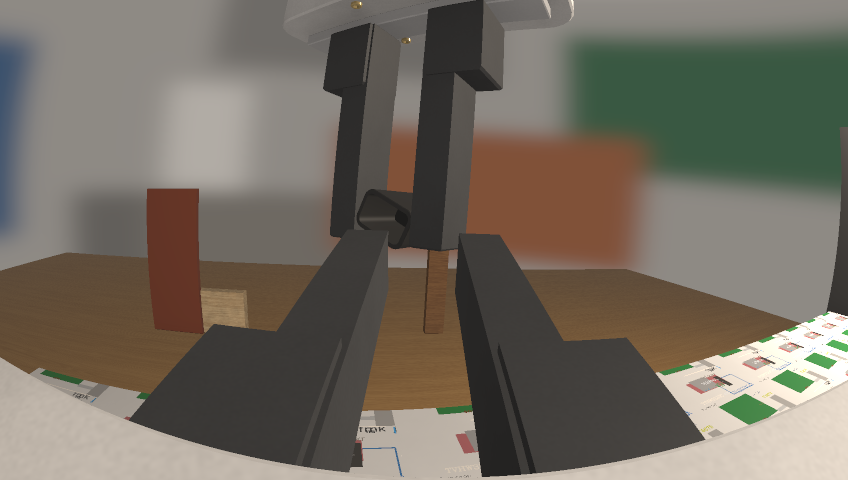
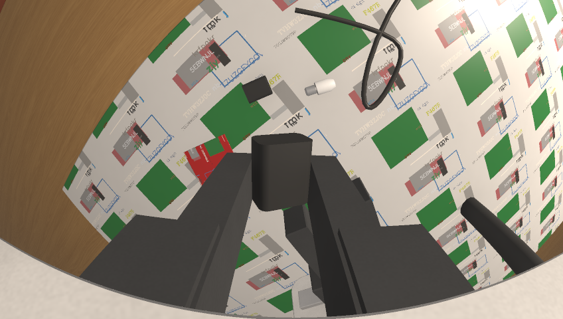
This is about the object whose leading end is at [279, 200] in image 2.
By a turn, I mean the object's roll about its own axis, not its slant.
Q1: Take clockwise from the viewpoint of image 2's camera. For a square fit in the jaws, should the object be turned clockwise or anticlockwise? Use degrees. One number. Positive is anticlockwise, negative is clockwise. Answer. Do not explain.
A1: -24.0

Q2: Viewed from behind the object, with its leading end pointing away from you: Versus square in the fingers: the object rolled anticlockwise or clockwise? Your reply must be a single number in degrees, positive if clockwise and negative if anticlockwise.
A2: -24.0

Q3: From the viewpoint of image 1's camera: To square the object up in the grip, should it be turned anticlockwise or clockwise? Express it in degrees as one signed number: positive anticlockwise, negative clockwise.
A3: 24.0

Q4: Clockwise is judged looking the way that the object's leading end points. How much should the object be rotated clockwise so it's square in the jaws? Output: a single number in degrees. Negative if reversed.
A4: 24.0

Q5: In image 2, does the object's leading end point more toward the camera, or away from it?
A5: Away
